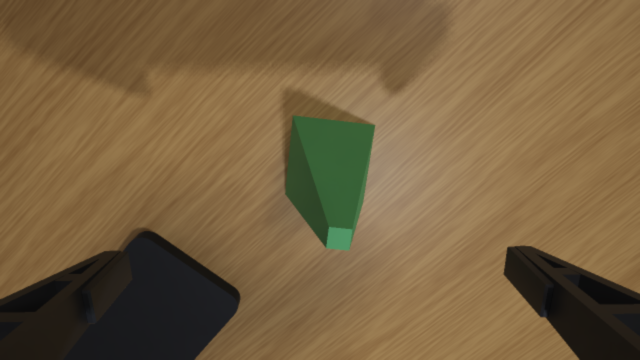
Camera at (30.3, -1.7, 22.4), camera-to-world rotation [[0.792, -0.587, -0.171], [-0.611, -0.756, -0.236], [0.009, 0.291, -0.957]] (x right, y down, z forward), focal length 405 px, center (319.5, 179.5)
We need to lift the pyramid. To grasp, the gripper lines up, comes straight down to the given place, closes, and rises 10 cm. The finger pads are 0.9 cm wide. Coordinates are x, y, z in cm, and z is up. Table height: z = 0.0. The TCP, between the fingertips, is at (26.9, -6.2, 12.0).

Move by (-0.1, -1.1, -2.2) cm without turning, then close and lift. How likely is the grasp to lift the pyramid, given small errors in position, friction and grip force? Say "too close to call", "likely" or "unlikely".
too close to call
